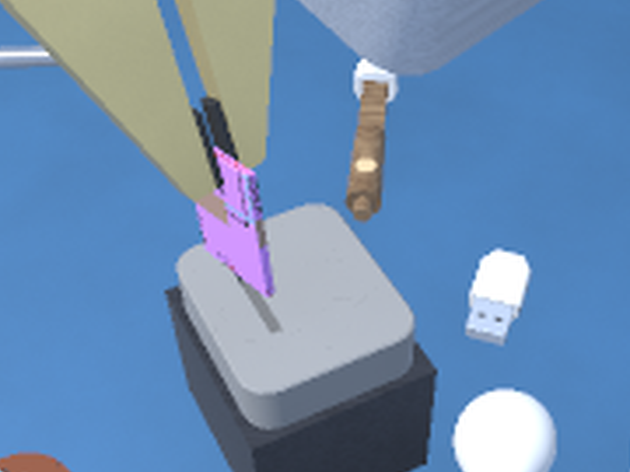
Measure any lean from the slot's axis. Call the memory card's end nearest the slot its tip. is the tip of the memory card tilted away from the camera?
no
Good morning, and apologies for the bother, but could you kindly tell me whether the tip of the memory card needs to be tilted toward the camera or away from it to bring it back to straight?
Away
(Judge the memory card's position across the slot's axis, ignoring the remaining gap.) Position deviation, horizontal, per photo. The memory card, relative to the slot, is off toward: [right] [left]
Left
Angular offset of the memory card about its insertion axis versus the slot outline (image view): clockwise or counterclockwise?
counterclockwise
